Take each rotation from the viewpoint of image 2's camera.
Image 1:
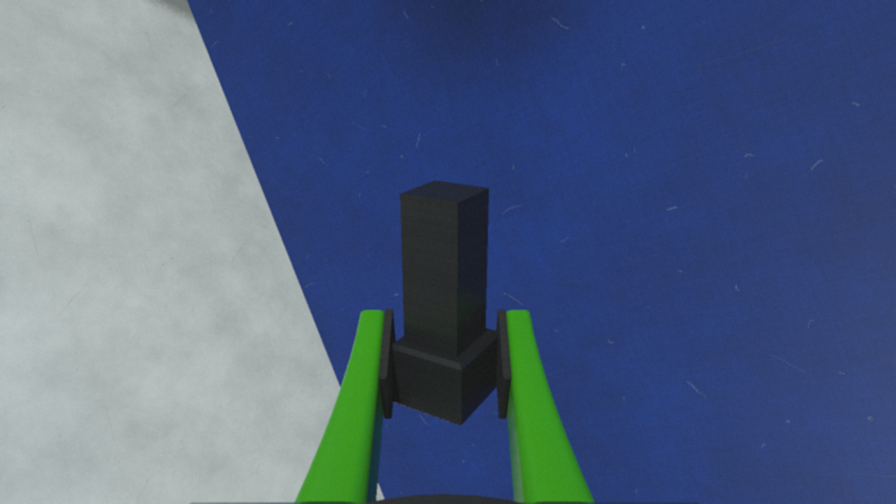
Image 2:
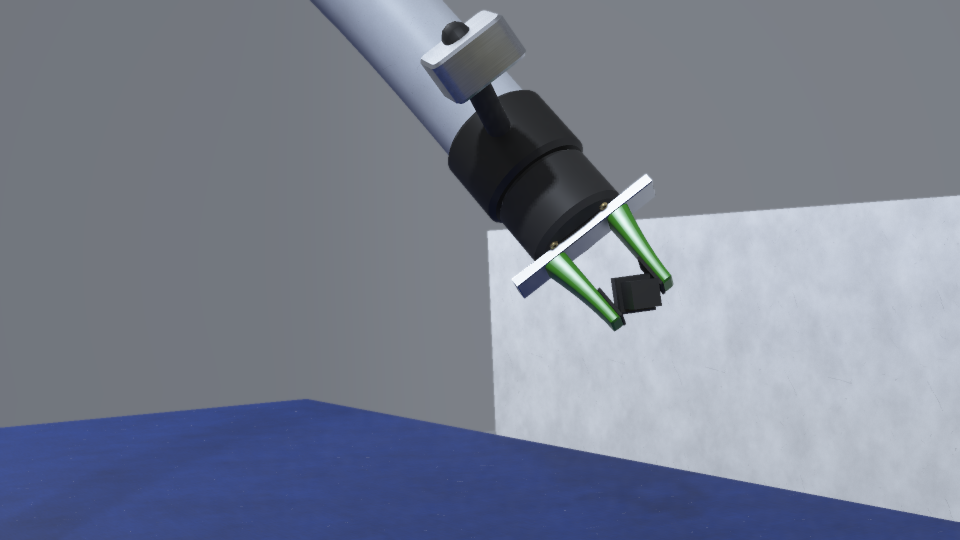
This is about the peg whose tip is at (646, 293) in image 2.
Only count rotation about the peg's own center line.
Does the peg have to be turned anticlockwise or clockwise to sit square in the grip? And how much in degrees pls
anticlockwise, 30°

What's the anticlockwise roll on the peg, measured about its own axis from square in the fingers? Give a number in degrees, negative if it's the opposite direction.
-30
